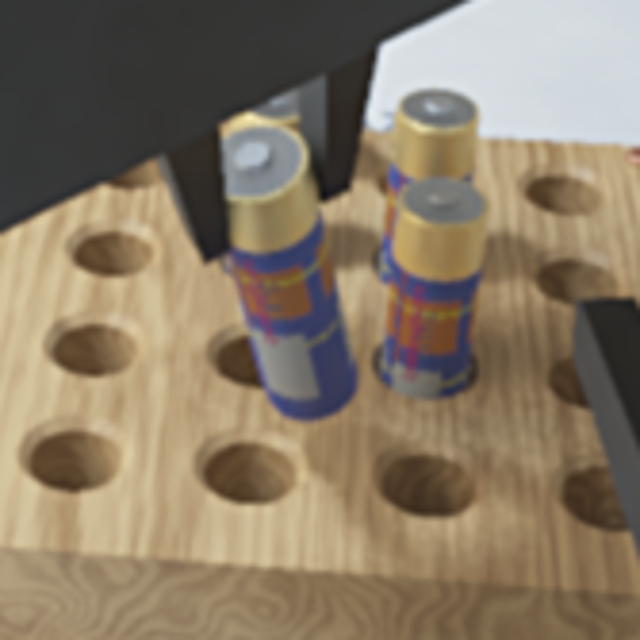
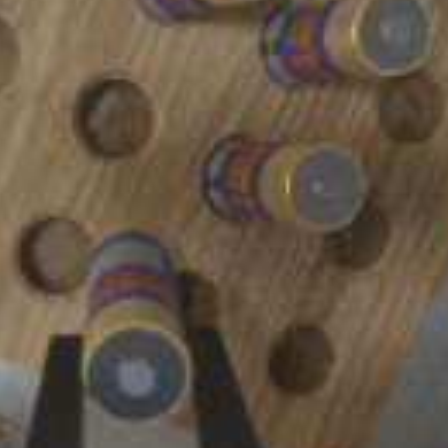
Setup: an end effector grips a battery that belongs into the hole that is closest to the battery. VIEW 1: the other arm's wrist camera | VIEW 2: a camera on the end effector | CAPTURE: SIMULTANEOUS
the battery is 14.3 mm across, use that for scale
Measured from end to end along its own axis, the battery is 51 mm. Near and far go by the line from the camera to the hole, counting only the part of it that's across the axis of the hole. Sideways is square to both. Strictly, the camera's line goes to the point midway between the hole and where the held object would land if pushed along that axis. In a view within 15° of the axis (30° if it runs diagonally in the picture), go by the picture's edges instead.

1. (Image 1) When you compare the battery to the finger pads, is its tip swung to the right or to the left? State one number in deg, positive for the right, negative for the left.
0
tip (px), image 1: [312, 384]
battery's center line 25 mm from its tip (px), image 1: [285, 280]
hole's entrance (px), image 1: [250, 465]
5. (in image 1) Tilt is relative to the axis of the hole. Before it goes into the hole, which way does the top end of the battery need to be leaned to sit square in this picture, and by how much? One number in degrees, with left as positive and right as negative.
-12°
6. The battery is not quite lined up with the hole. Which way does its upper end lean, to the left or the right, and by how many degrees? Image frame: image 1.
To the left, 12°
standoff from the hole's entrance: 15 mm
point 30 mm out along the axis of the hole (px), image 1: [258, 311]
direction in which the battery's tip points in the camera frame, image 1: [0.23, 0.65, 0.72]
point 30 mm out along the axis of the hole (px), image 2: [105, 279]
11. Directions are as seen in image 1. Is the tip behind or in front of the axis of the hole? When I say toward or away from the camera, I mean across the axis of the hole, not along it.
behind
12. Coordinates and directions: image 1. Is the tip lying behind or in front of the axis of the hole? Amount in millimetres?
3 mm behind
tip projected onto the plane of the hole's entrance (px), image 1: [307, 457]
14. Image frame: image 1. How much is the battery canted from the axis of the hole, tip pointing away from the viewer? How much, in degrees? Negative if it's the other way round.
14
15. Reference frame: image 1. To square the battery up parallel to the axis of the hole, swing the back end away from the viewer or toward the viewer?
away
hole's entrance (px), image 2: [59, 257]
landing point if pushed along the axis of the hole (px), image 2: [107, 261]
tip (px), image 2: [131, 271]
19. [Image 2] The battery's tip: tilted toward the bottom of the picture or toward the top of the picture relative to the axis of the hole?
up
